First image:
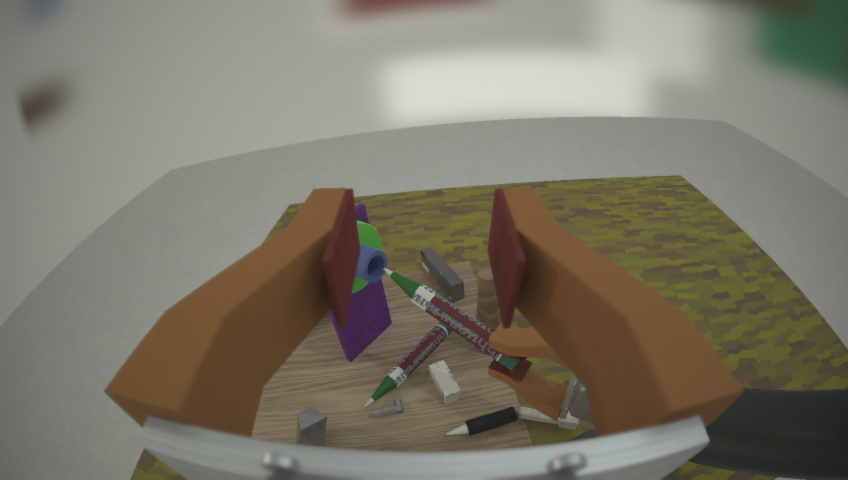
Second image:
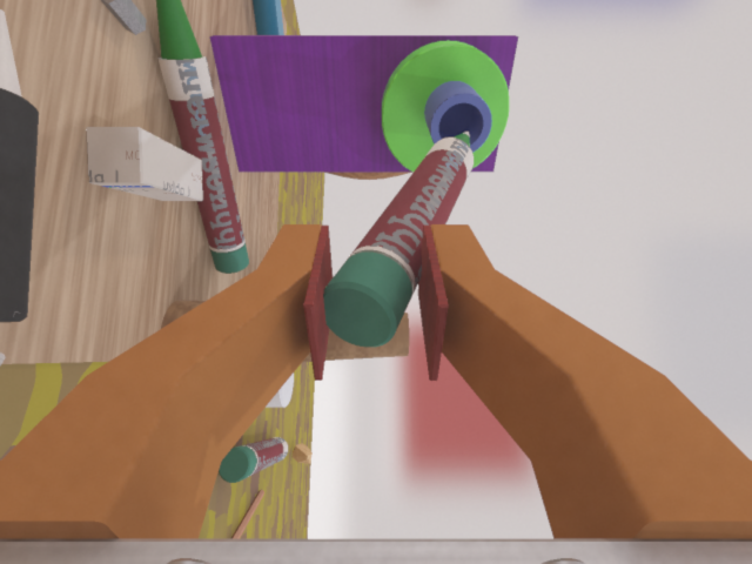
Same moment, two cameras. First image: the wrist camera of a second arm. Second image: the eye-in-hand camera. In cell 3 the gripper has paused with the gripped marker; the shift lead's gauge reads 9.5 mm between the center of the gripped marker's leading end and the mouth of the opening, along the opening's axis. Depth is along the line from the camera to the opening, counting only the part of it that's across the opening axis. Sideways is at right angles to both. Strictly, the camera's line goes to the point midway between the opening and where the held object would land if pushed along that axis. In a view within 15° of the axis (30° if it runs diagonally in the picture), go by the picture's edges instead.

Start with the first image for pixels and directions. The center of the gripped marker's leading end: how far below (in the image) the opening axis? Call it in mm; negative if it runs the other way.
-1.4

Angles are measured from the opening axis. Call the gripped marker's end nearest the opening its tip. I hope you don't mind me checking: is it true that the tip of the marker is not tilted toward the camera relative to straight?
No

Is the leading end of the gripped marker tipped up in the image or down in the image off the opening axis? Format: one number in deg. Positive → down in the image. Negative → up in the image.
-13

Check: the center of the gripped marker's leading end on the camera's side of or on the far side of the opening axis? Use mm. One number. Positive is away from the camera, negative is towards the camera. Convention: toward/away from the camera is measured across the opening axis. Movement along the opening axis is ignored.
-0.6
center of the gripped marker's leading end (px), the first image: (383, 268)
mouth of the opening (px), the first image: (376, 267)
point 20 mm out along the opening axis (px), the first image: (392, 273)
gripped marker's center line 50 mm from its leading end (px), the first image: (428, 299)
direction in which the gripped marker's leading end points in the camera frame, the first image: [-0.79, -0.51, 0.33]
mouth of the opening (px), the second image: (461, 126)
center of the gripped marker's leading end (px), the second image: (467, 133)
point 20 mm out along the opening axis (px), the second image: (468, 139)
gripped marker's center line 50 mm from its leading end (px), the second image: (445, 170)
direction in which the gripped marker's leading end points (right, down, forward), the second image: [0.35, -0.57, 0.75]
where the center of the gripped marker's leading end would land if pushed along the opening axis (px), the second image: (463, 127)
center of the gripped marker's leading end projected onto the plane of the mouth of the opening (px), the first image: (376, 265)

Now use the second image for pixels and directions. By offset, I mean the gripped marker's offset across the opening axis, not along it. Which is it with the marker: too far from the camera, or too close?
Too far from the camera, 1.3 mm.

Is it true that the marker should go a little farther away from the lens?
No
